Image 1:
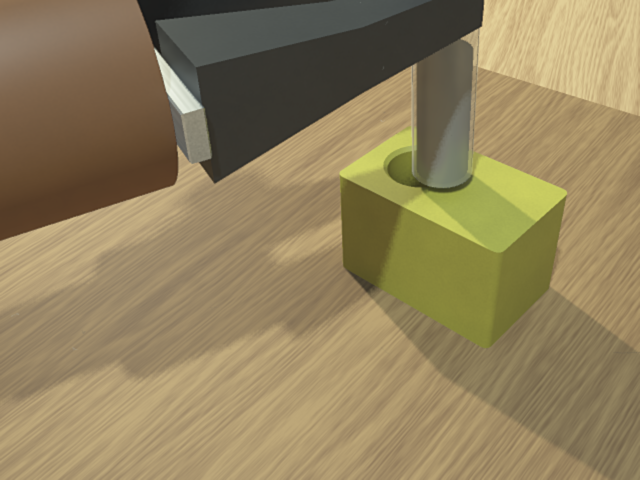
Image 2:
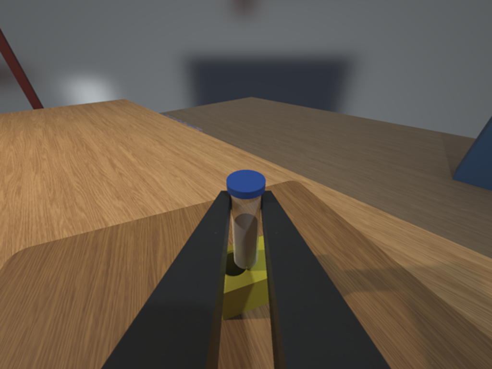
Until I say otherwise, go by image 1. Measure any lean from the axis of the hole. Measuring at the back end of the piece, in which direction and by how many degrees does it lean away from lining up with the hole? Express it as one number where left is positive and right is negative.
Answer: +2°

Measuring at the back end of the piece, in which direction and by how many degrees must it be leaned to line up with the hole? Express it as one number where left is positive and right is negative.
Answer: -2°

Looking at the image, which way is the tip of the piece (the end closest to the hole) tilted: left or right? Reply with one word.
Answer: right

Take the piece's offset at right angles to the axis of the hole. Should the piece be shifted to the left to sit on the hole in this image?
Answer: Yes

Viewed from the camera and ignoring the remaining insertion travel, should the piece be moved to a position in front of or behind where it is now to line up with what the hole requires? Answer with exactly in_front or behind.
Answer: behind
